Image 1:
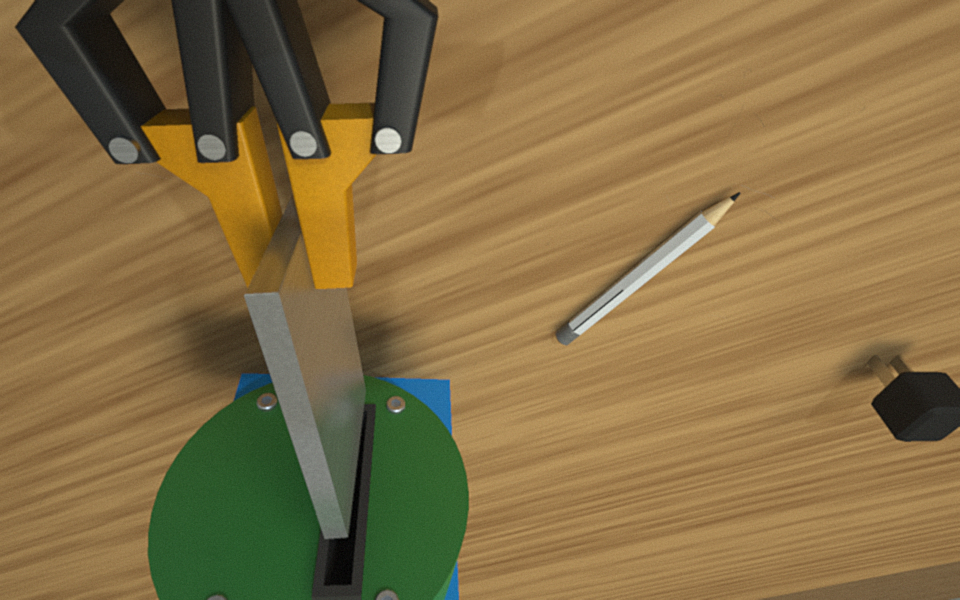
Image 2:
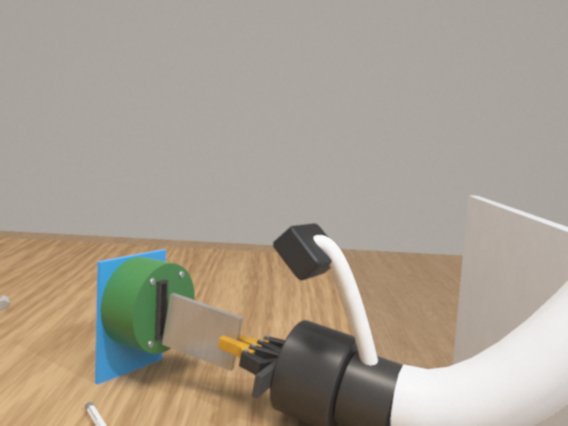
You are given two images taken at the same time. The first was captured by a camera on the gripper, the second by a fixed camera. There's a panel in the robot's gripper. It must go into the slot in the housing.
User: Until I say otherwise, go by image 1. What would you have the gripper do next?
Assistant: Tilt the panel's tail end 7° right and 10° towards the camera, pivoting on its leading end. Move the panel 7 mm towards the camera. Then push it straight in.
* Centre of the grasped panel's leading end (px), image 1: x=348, y=454
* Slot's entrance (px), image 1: x=348, y=487
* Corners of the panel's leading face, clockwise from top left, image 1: x=348, y=391, x=365, y=390, x=347, y=537, x=324, y=539
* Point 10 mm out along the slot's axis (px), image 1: x=347, y=470
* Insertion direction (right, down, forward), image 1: [-0.14, 0.71, 0.69]
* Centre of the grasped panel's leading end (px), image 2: x=167, y=318
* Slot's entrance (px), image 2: x=163, y=310
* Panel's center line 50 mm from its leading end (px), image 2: x=211, y=334
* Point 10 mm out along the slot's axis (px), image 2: x=170, y=312
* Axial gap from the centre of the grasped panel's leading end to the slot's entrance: 6 mm
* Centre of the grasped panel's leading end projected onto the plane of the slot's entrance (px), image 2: x=163, y=317
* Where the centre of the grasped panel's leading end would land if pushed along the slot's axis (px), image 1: x=348, y=464

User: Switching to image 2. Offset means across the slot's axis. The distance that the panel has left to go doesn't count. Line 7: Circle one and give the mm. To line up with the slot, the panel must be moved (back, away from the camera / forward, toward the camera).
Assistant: Forward, toward the camera, 3 mm

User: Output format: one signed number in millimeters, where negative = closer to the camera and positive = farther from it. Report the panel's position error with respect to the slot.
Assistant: 3
